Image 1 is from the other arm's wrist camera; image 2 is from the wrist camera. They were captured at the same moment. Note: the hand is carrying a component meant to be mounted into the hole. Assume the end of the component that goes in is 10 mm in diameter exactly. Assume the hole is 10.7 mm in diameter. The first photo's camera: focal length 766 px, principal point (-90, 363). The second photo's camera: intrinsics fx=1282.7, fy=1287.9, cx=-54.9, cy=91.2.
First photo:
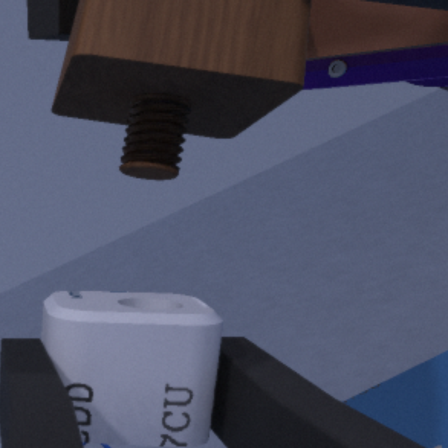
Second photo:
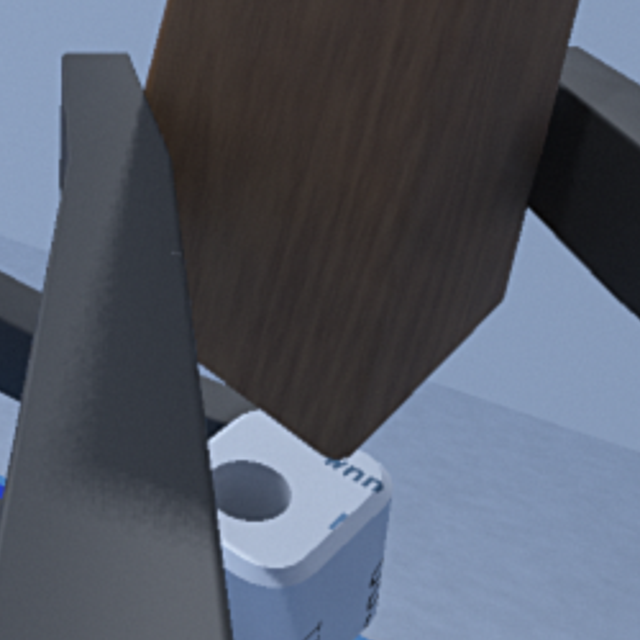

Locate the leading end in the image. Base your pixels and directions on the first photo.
(148, 173)
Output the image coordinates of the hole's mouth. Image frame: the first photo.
(150, 303)
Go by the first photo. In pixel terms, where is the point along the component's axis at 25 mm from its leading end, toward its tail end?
(175, 21)
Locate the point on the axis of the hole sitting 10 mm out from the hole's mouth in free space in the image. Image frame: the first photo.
(155, 244)
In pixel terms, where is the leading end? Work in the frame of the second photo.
(281, 352)
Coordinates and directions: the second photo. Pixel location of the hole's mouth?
(247, 490)
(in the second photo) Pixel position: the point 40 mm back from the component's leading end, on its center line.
(347, 93)
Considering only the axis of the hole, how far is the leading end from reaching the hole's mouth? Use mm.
21.5 mm
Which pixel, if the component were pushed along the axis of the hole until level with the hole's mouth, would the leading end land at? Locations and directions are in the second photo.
(270, 490)
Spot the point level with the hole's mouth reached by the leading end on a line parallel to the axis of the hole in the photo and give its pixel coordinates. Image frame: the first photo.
(136, 301)
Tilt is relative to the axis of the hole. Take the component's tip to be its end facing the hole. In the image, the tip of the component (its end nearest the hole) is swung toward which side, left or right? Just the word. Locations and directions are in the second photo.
left
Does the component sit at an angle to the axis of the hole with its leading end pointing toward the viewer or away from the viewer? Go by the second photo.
Away
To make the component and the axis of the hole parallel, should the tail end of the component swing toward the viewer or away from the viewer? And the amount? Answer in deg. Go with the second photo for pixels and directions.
Away, 13 degrees
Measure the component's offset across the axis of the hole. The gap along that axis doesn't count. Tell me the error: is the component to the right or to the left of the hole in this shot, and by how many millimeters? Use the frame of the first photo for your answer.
To the left, 2.3 millimeters
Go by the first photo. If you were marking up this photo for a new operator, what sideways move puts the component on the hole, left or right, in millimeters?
Right, 2.3 mm
